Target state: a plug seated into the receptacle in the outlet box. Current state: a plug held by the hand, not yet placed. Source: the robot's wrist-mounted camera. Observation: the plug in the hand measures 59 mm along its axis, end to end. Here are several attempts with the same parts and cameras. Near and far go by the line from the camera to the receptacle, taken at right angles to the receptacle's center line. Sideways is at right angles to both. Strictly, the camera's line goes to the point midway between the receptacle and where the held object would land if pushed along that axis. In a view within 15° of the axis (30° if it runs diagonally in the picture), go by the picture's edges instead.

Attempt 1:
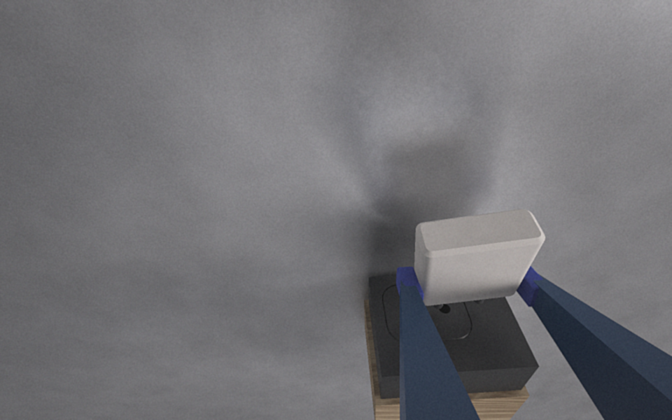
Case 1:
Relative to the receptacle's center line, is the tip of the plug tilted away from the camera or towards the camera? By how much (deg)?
10° away

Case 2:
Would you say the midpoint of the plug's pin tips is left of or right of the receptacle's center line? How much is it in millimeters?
13.6 mm right

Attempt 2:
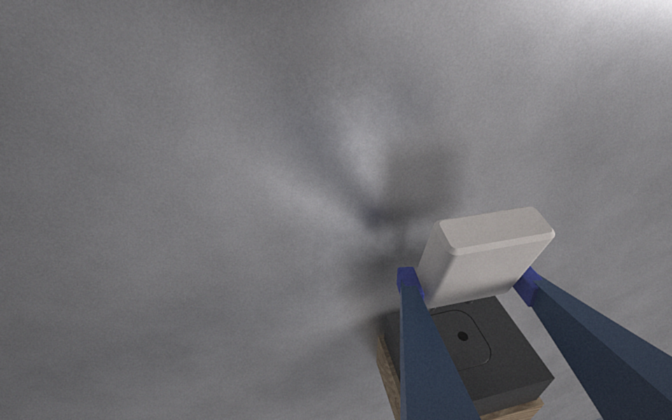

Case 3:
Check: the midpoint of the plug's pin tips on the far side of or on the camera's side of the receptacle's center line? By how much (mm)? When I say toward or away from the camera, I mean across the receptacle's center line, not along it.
0.1 mm to the far side

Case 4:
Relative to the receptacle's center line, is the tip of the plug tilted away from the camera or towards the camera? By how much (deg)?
6° away

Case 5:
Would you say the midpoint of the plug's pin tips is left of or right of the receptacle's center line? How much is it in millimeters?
3.9 mm left

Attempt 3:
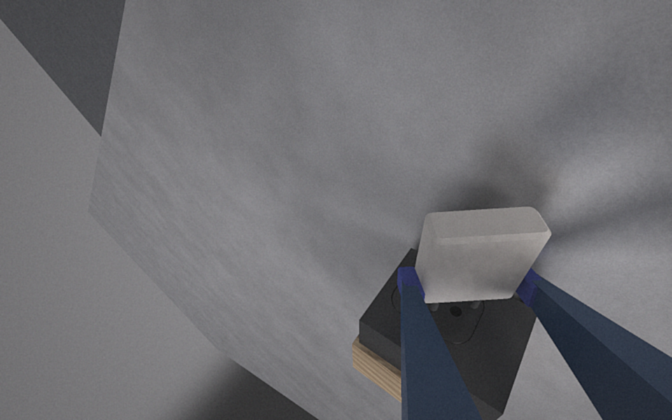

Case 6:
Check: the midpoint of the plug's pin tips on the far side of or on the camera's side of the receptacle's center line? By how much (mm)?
0.6 mm to the camera's side

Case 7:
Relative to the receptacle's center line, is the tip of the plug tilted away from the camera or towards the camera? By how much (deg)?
0°

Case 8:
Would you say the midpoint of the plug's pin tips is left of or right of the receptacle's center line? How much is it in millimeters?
7.4 mm right
